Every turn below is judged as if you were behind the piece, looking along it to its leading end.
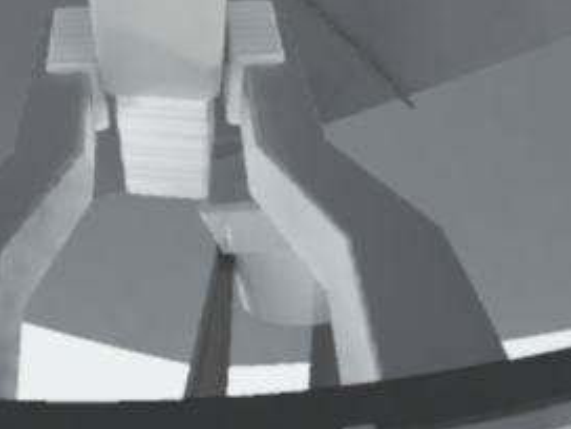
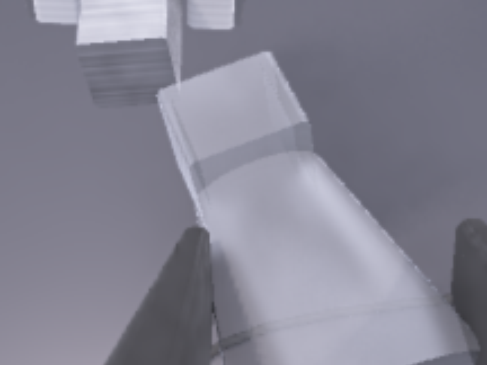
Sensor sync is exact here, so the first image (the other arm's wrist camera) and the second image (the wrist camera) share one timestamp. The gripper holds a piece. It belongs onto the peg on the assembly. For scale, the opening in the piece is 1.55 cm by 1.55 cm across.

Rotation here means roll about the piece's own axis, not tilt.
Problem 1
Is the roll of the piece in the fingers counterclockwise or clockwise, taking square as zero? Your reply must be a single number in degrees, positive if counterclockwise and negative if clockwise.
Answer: +6
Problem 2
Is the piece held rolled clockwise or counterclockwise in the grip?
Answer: Counterclockwise
